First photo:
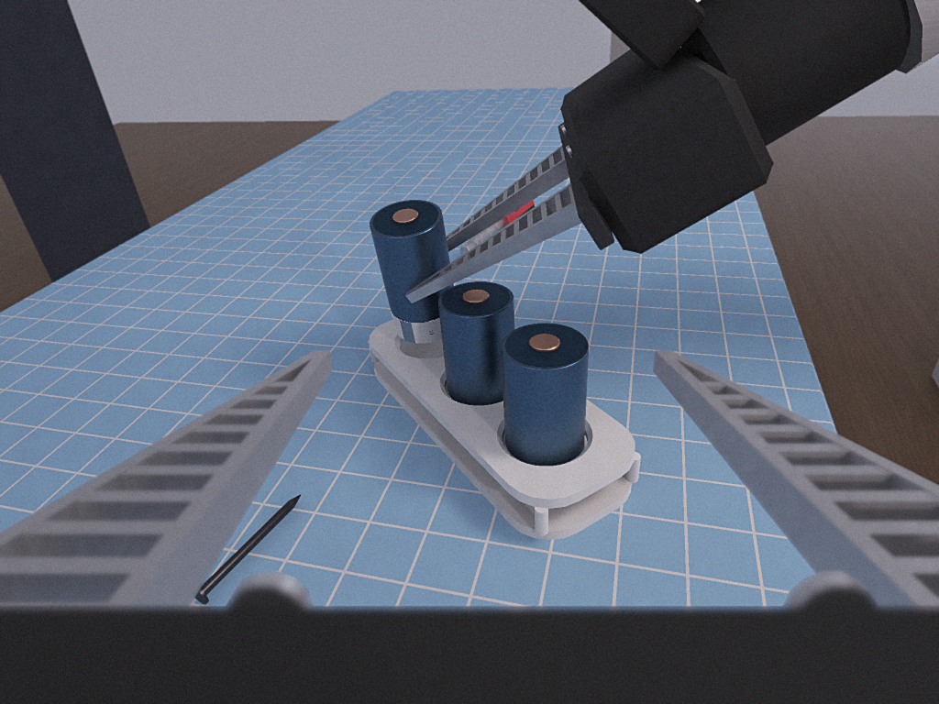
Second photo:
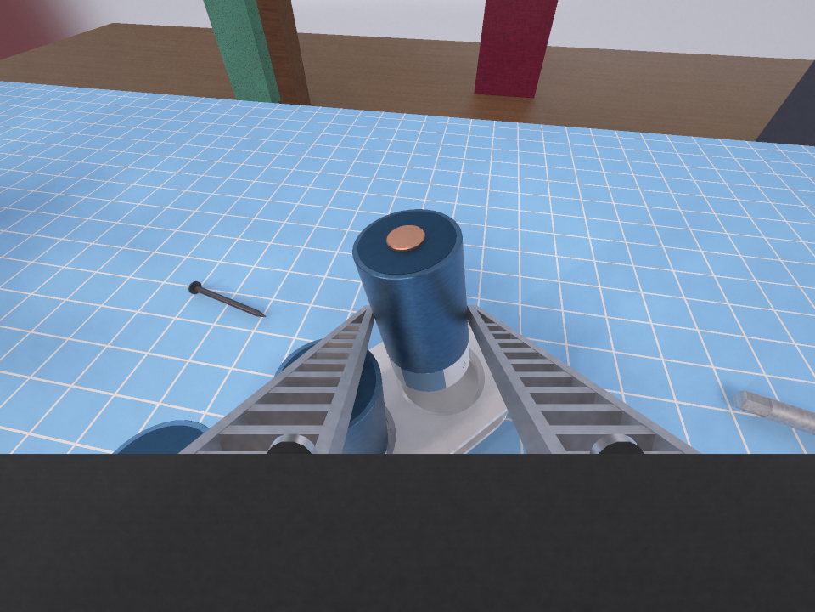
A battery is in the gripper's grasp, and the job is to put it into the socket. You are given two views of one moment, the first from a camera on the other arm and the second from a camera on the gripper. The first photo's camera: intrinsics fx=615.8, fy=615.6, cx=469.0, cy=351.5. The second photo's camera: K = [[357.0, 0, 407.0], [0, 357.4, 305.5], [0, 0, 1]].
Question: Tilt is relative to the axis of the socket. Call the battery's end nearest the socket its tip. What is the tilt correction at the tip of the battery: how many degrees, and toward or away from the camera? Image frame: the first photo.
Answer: 8.9° toward the camera
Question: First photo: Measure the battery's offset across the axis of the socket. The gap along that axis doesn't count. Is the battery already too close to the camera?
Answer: Yes
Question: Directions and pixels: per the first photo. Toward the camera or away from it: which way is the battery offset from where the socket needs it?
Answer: Toward
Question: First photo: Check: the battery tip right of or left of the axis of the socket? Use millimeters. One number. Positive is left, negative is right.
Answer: 1.5
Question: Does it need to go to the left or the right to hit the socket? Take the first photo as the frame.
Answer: right
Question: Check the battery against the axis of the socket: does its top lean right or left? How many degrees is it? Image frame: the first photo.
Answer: left, 3.7°
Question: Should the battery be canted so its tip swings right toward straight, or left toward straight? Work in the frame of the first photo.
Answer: Left
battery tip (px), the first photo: (427, 322)
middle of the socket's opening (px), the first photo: (431, 337)
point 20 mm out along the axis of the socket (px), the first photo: (427, 304)
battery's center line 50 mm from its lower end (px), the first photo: (409, 238)
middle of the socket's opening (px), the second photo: (439, 373)
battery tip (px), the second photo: (430, 356)
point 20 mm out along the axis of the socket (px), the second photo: (443, 347)
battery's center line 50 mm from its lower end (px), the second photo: (411, 267)
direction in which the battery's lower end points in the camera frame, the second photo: [0.16, 0.67, 0.72]
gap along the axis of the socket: 12.3 mm
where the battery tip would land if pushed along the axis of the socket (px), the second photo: (428, 371)
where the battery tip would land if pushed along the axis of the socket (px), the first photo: (429, 342)
